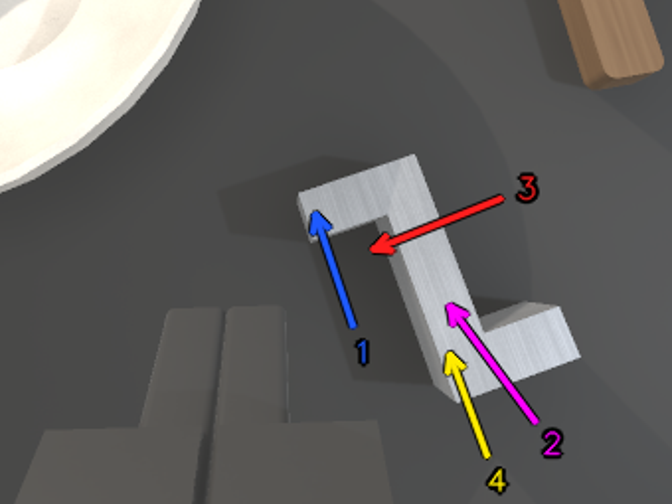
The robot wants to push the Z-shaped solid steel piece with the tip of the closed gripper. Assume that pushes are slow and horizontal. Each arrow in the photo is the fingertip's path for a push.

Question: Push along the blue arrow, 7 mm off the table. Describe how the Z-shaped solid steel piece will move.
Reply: It slides, and turns clockwise by about 15° (seen from above).
